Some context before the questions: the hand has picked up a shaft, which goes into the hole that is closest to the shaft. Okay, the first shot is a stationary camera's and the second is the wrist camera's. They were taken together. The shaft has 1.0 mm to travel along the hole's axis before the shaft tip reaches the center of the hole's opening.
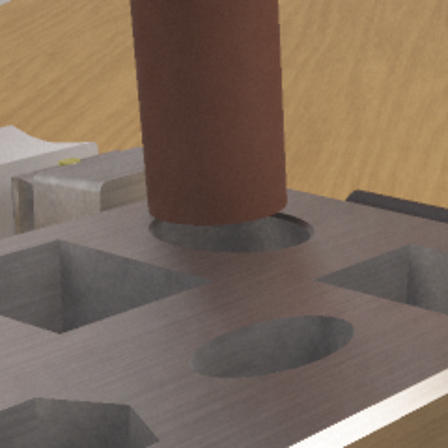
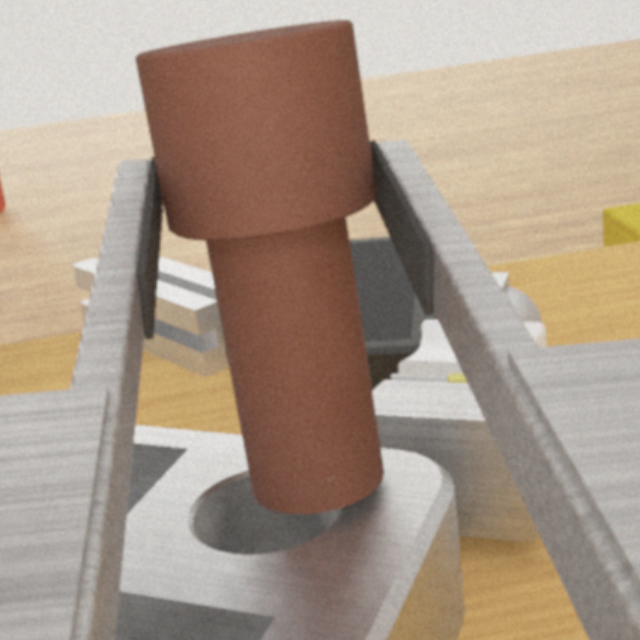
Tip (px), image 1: (217, 205)
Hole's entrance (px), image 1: (231, 228)
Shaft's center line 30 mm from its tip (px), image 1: (204, 8)
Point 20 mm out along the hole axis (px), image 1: (233, 96)
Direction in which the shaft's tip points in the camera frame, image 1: [0.05, 0.88, 0.48]
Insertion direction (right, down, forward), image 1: [-0.03, 0.89, 0.46]
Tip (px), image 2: (318, 479)
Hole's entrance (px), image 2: (265, 507)
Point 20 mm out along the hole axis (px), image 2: (249, 397)
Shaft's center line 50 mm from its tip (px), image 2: (269, 189)
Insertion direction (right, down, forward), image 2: [0.12, 0.94, 0.31]
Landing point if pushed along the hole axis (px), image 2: (318, 484)
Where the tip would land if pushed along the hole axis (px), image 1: (217, 211)
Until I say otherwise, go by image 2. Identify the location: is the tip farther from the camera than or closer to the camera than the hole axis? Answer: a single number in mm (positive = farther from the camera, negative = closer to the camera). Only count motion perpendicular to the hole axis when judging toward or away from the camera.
4.2
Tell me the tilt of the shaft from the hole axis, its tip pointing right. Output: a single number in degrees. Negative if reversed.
2
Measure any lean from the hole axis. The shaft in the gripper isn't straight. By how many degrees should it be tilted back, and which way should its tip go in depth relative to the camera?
4°, tip away from the camera
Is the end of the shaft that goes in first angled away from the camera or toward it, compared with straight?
toward
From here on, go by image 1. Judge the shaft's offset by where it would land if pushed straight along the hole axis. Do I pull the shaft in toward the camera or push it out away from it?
Pull it in toward the camera, 9.8 mm.
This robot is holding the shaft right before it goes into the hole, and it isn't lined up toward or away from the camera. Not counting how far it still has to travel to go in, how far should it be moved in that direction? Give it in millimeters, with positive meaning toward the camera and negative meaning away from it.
+9.8 mm
